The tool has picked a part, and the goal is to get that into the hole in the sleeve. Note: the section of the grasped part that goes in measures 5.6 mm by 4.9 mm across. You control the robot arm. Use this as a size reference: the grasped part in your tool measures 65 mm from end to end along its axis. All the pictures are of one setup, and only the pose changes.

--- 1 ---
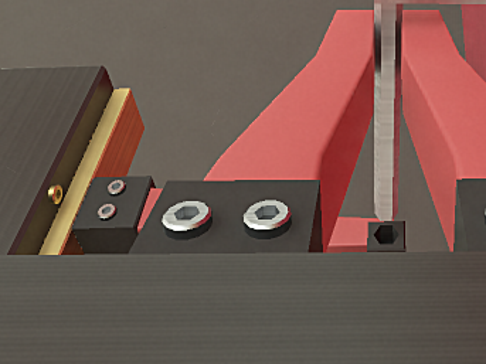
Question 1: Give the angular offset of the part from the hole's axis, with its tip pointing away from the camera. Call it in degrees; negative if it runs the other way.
-5.5
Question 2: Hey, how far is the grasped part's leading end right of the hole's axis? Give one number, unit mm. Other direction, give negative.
+0.1
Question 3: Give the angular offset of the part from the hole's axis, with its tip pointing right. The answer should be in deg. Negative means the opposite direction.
-1.8
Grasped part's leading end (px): (386, 213)
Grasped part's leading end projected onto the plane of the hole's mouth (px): (386, 229)

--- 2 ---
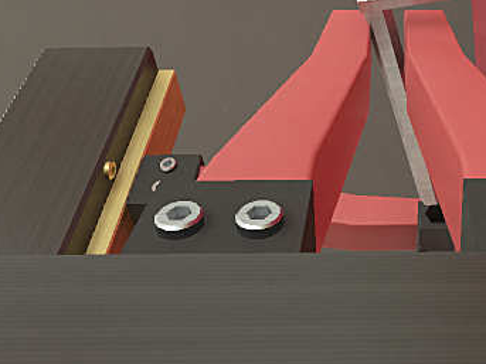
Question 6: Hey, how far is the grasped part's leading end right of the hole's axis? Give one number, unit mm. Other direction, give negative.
-1.7
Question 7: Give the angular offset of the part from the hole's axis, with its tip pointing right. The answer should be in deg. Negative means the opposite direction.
+12.4
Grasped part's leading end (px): (431, 197)
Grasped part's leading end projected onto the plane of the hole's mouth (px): (430, 213)

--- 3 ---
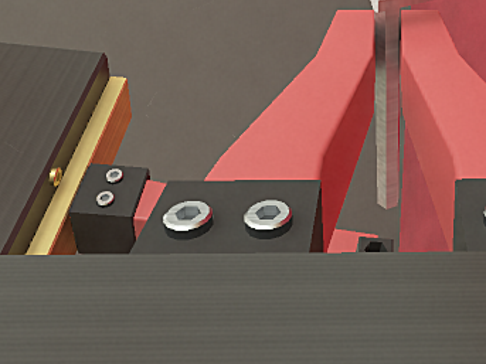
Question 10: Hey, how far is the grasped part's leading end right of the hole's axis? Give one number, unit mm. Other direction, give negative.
-0.1
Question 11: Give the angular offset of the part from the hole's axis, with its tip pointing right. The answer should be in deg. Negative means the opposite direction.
+9.0
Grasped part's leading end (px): (388, 200)
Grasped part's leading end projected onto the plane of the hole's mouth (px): (375, 250)

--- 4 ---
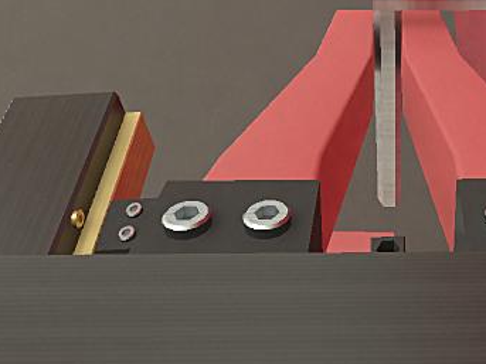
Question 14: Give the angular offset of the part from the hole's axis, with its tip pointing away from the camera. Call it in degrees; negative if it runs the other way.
-0.9
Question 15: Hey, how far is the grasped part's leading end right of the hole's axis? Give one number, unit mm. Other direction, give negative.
+1.0
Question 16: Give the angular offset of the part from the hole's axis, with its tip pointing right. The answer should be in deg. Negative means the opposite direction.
-1.4
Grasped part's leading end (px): (389, 199)
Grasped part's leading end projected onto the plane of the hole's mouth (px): (391, 246)

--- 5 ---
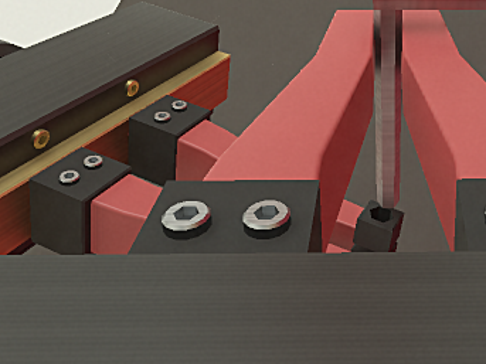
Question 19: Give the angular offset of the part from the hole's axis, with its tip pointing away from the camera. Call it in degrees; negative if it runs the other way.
+16.2
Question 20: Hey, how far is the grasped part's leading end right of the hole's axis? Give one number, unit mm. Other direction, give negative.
+0.9
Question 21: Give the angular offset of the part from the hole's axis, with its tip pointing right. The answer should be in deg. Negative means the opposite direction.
+7.7
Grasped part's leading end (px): (388, 200)
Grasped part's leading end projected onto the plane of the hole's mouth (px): (386, 207)

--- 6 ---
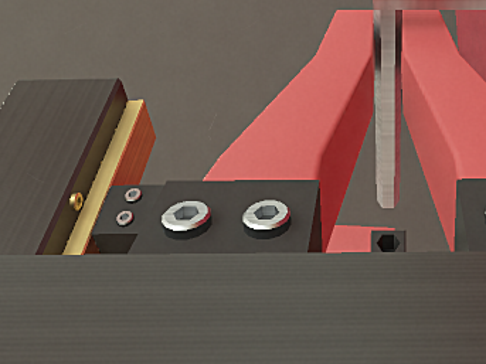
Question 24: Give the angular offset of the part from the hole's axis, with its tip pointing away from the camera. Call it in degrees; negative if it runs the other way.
0.0
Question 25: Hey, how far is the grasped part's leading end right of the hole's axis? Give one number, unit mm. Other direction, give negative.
0.0
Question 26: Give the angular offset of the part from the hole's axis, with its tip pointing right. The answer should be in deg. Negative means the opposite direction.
0.0
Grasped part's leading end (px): (388, 200)
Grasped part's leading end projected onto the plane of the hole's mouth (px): (388, 243)

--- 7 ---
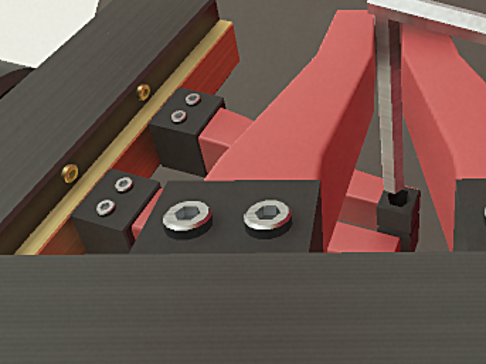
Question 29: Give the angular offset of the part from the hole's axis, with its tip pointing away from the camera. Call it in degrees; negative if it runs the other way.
+6.3
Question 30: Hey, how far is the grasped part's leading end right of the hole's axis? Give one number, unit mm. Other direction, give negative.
-1.4
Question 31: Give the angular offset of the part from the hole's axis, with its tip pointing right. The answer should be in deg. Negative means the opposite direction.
+1.5
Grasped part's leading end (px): (393, 185)
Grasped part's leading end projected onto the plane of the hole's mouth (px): (393, 197)

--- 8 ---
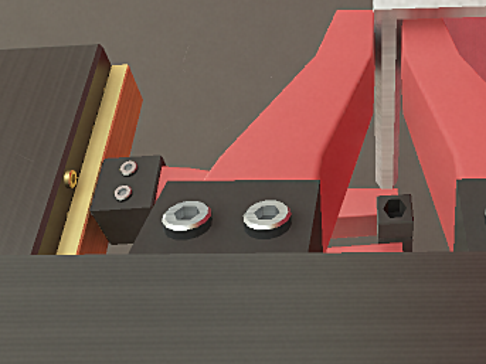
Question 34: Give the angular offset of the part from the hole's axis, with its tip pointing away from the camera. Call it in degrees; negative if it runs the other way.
0.0
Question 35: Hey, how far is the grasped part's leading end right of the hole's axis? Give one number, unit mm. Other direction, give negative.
-2.3
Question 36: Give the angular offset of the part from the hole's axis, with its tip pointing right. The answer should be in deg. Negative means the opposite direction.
0.0
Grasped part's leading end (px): (386, 181)
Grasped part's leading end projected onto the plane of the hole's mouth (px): (386, 202)
